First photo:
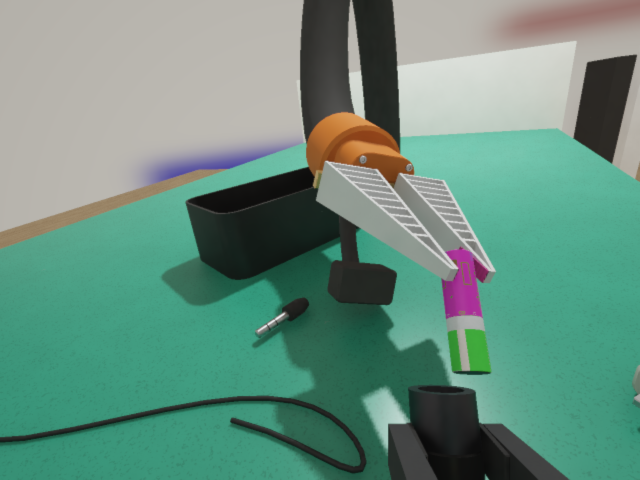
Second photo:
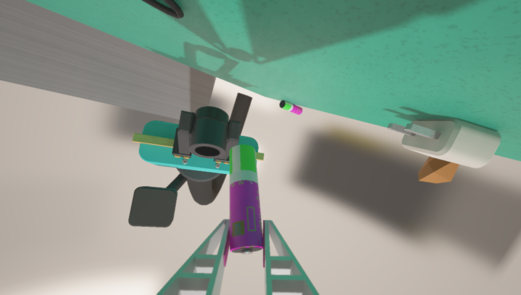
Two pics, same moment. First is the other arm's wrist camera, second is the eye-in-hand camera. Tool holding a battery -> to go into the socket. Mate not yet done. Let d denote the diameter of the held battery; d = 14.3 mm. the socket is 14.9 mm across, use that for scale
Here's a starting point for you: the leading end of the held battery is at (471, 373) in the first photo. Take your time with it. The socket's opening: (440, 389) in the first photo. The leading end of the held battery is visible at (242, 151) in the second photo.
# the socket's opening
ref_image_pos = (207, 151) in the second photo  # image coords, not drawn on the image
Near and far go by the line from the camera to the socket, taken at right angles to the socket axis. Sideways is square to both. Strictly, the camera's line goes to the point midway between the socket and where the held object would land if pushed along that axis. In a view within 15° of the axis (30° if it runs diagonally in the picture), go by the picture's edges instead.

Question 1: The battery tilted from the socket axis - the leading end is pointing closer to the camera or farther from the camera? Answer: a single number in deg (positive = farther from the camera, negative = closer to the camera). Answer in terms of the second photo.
+10.1
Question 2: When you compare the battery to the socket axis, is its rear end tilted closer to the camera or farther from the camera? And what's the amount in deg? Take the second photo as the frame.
10.1 degrees closer
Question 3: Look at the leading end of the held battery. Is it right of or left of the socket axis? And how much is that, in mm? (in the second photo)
19.6 mm right
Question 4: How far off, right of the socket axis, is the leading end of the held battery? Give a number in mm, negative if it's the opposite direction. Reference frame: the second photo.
+19.6
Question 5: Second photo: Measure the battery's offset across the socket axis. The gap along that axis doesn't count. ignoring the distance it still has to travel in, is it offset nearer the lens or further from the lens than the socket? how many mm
nearer the lens, 13.4 mm
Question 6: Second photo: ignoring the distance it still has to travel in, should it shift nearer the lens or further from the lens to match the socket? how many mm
further from the lens, 13.4 mm
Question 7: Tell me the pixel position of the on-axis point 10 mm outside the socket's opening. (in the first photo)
(438, 358)
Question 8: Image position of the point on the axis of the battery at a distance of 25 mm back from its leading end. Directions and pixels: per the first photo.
(462, 309)
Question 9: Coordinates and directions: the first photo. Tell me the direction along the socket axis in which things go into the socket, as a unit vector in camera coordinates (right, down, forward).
[0.00, 0.96, -0.27]
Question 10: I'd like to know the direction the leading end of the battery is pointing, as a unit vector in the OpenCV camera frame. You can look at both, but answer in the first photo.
[-0.05, 0.90, -0.44]
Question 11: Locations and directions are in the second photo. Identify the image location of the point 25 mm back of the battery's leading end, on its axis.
(244, 194)
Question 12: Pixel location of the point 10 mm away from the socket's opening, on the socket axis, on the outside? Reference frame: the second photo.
(205, 167)
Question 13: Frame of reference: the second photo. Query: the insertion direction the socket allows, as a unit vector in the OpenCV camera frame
[0.02, -0.92, 0.40]
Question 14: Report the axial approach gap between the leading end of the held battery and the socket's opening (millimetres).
3.5
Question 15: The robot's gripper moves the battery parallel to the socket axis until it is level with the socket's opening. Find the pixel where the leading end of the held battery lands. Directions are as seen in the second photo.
(242, 145)
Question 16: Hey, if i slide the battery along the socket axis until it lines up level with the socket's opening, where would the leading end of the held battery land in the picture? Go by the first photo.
(472, 382)
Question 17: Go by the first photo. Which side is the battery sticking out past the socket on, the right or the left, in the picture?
right
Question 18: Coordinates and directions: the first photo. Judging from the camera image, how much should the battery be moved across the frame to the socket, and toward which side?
11.0 mm toward the left
